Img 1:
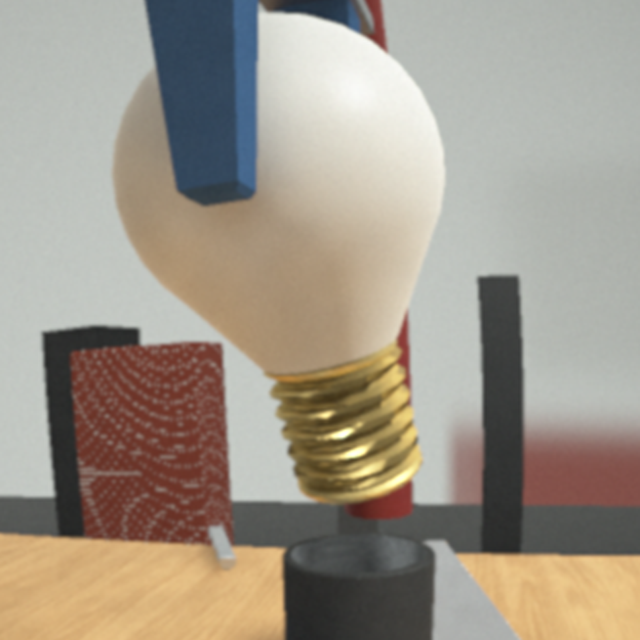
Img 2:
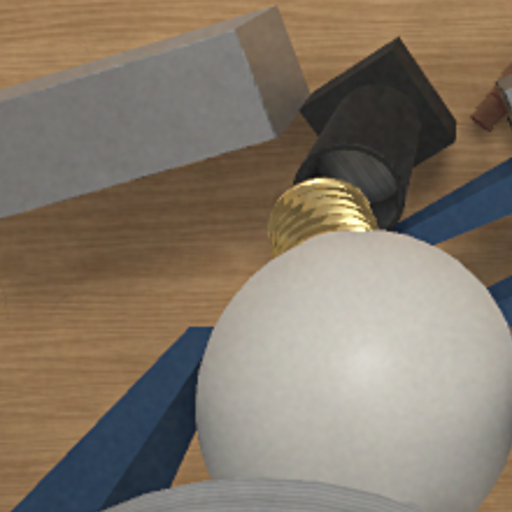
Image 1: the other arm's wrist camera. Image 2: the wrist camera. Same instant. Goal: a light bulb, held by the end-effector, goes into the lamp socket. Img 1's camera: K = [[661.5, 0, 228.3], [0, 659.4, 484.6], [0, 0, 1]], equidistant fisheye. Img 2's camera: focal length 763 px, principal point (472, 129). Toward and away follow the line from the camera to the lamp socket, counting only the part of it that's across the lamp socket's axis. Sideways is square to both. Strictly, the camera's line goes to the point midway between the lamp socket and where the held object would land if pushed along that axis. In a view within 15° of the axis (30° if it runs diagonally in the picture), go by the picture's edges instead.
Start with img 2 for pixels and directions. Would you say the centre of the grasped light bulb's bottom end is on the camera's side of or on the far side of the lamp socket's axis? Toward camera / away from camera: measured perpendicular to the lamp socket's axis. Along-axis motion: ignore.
Far side

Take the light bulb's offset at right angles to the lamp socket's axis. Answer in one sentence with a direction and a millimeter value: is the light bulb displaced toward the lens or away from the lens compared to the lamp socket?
It is displaced 2 mm away from the lens.

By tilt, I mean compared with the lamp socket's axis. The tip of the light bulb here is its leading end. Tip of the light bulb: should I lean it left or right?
Right.

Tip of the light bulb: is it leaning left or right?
Left.

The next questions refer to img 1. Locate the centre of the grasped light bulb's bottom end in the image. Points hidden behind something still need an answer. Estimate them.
(360, 473)

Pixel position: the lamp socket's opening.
(358, 551)

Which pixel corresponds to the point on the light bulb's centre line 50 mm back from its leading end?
(293, 222)

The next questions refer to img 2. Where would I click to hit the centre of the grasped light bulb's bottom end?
(320, 221)

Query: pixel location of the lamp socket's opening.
(348, 196)

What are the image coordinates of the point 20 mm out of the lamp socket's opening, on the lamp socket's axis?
(335, 228)

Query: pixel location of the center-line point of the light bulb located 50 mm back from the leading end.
(354, 354)

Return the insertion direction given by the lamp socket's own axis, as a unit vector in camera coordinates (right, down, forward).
[0.00, -0.30, 0.95]

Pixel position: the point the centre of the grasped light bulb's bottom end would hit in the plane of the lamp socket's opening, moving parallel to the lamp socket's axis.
(330, 198)

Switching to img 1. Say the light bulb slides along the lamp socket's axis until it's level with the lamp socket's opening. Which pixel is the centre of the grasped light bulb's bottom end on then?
(361, 545)

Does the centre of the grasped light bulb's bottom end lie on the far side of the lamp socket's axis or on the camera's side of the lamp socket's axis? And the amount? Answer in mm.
Far side, 5 mm

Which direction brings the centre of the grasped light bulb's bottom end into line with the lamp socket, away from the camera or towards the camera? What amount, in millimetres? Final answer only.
Towards, 5 mm
